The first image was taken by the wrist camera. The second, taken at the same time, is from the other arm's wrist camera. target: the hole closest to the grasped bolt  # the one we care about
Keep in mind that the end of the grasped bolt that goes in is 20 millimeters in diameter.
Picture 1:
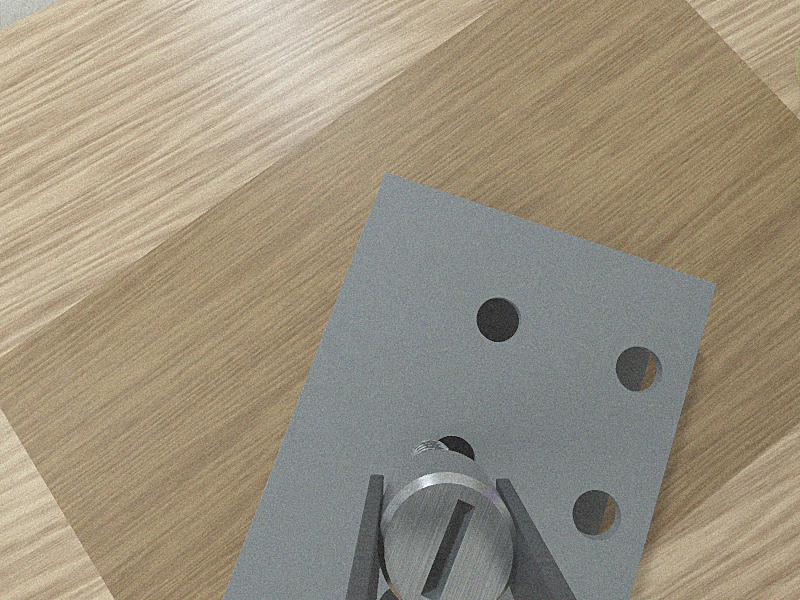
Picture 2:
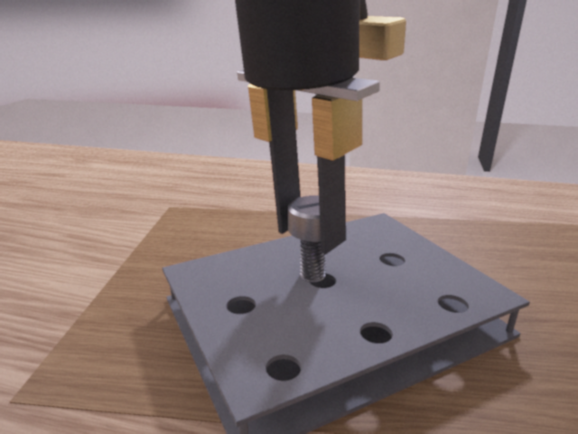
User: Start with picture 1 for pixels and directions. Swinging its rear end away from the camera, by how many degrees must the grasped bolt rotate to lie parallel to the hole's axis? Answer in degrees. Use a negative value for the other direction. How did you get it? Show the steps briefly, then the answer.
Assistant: Tip at (431, 461)
50 mm back along its center line: (443, 527)
If it were straight, that would be at (443, 527)
The difference has a component of 0.0 px away from the camera
At about 3.6 px/mm, that's 0.0 / 3.6 = 0.0 mm
Its rear end leans asin(0.0 / 50) = 0° that way
Answer: 0
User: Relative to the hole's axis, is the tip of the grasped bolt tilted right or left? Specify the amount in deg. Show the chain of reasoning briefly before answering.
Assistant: Tip at (431, 461)
50 mm back along its center line: (443, 527)
If it were straight, that would be at (443, 527)
The difference has a component of 0.0 px right
At about 3.38 px/mm, that's 0.0 / 3.38 = 0.0 mm
Its rear end leans asin(0.0 / 50) = 0° that way
Answer: 0°
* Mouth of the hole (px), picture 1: (452, 459)
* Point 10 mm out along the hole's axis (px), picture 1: (455, 469)
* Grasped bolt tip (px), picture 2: (312, 275)
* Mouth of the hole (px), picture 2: (322, 280)
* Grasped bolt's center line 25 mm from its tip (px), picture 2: (313, 247)
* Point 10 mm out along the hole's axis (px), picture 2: (322, 269)
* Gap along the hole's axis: 0.2 mm
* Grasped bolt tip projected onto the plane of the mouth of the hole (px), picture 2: (312, 275)
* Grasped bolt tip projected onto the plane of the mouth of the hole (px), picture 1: (431, 460)
